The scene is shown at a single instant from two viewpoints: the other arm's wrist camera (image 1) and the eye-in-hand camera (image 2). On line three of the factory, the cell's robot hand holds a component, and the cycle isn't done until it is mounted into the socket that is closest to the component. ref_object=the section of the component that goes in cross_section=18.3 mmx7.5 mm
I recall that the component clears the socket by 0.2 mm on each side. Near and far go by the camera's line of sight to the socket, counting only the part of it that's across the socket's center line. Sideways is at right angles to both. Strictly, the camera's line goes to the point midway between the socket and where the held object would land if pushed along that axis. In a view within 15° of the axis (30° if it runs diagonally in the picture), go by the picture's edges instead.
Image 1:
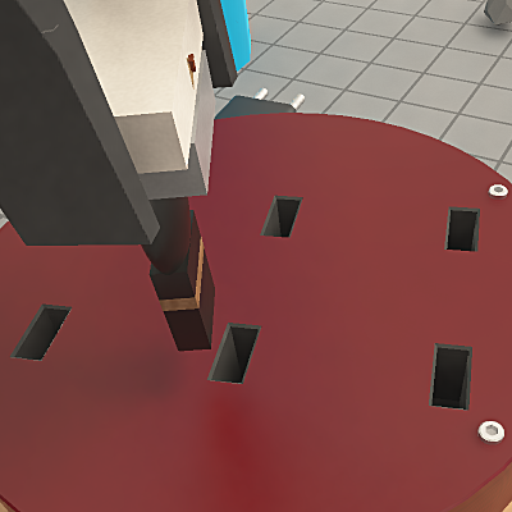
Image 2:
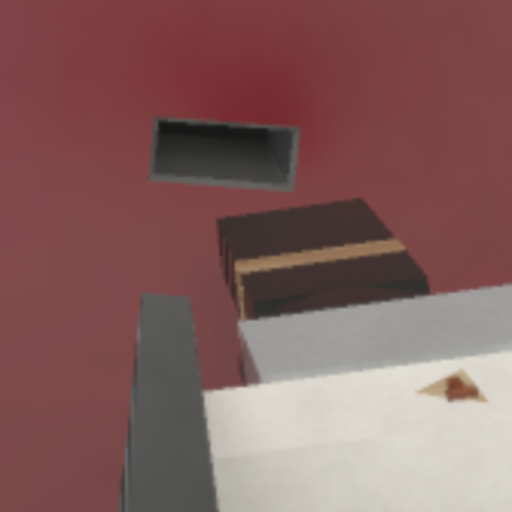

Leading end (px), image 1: [198, 321]
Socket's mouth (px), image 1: [235, 352]
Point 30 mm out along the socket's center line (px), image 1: [215, 265]
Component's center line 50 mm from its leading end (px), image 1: [138, 135]
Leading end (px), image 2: [290, 234]
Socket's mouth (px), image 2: [223, 154]
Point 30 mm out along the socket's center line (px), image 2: [251, 230]
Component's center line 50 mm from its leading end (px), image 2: [419, 446]
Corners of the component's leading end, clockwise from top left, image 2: [218, 218], [357, 198], [362, 251], [224, 270]
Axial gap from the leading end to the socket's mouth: 18.3 mm
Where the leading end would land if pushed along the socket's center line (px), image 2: [269, 188]
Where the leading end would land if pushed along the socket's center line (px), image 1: [211, 370]
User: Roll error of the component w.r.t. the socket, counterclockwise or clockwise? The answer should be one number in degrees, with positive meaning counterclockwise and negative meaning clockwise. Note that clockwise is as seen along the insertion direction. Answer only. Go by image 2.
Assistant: 13
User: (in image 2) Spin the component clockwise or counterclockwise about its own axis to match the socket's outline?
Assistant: Clockwise
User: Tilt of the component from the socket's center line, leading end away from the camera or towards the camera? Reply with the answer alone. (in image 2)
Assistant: Towards
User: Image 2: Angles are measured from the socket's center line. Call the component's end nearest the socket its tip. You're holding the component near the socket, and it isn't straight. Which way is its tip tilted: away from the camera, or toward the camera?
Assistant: toward
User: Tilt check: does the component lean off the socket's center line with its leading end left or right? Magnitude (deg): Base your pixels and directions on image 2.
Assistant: Left, 3 deg
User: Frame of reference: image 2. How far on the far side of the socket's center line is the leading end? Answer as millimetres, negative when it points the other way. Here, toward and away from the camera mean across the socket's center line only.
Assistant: 7.0
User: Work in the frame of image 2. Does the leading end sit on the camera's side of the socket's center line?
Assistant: No
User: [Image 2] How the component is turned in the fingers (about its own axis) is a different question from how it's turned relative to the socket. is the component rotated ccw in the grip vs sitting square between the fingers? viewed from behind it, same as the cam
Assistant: yes
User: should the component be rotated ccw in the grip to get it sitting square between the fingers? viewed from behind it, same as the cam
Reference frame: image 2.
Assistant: no
